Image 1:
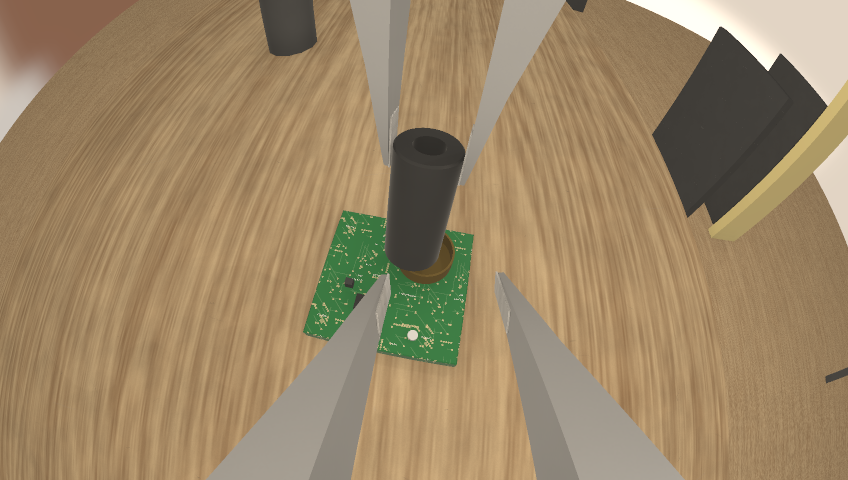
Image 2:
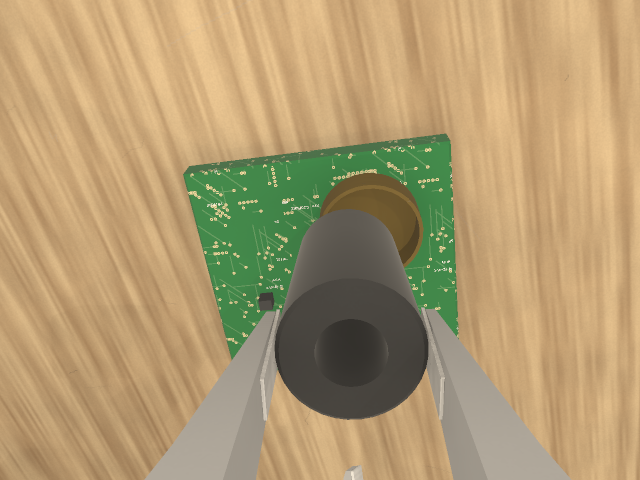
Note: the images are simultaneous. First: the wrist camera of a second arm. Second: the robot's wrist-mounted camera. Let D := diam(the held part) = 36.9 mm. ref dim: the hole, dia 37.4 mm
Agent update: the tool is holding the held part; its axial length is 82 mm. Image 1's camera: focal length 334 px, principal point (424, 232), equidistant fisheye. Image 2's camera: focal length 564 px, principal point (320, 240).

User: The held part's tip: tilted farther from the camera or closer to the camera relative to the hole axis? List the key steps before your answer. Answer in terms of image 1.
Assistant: If it were straight, the held part would be seen about 28° from end-on
It's seen about 39° from end-on
Its rear end leans 39 - 28 = 11° farther from the camera, so its tip points closer to the camera
=> Closer
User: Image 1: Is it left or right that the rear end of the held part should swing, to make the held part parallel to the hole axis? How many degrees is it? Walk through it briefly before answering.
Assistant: Tip at (412, 248)
50 mm back along its center line: (421, 192)
If it were straight, that would be at (416, 205)
The difference has a component of 3.7 px right
At about 1.81 px/mm, that's 3.7 / 1.81 = 2.0 mm
Its rear end leans asin(2.0 / 50) = 2° that way, so its tip points left
=> Left, 2°
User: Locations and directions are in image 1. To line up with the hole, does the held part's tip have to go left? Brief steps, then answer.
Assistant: Tip at (412, 248), hole at (426, 250)
Gap along the axis ≈ 7.4 mm
Pushed straight in, it lands at (411, 253)
Its miss has a component of 14.0 px left
Scale that way ≈ 1.44 px/mm
Offset = 14.0 / 1.44 = 9.7 mm
=> No
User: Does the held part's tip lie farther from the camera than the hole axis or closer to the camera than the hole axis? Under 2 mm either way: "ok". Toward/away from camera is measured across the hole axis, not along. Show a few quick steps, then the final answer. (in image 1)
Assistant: Image 1: tip at (412, 248), hole at (426, 250)
Image 2: tip at (347, 256), hole at (370, 234)
Let g be the gap along the axis, d the offset away from image 1's camera, and s the offset to the right in image 1
s ≈ -9.7 mm
In image 1 it looks -0.7 mm out along the axis: 0.47 g + 0.88 d + 0.04 s = -0.7
In image 2 it looks 7.7 mm out along the axis: 0.44 g - 0.9 d - 0.07 s = 7.7
Solving: g = 7.3 mm, d = -4.2 mm
=> Closer
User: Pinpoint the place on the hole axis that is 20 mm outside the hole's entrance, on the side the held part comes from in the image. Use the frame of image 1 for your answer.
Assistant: (428, 235)
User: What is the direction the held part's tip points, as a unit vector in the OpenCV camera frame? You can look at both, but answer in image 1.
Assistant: [-0.13, 0.66, 0.74]
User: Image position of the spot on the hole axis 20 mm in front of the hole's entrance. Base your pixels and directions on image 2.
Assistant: (373, 258)
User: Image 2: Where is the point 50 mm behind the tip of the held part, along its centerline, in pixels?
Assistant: (349, 304)
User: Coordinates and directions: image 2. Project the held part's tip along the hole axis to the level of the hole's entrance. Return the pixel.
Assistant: (347, 247)
